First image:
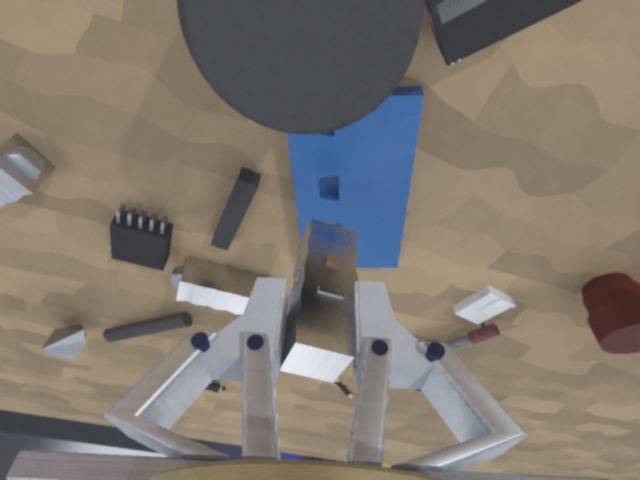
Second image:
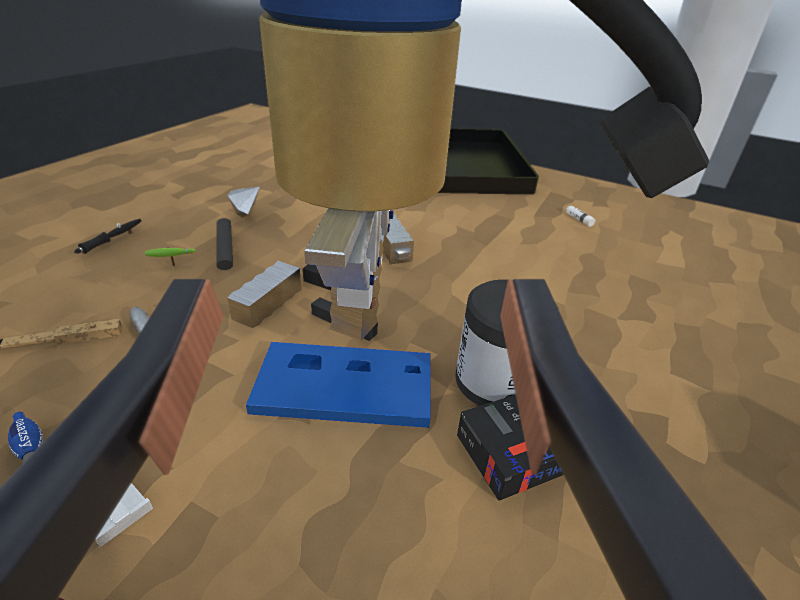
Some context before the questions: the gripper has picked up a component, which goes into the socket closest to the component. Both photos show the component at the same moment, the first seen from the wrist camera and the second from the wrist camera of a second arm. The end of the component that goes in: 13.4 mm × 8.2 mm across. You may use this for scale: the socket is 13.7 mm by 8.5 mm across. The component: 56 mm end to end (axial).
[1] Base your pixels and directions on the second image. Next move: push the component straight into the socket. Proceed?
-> Not yet. Tilt the component's tail end 3 deg left, pivoting on its tip. Turn it 22 deg counterclockwise, as seen from its tail end. Shift the component 3.1 mm right and 0.6 mm towards the camera. Then guide it straight in.
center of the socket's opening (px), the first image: x=328, y=189
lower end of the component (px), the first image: x=327, y=232
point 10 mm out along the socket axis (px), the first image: x=328, y=204
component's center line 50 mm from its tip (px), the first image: x=317, y=344
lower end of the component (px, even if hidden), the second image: x=353, y=333
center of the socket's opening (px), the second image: x=359, y=365
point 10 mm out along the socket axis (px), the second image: x=359, y=352
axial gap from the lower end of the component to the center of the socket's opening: 23.0 mm
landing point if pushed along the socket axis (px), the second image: x=353, y=364
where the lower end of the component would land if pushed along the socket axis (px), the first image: x=328, y=194
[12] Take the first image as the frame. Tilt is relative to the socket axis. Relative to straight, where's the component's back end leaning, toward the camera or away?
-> It's leaning toward the camera.
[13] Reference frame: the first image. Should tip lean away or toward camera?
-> toward
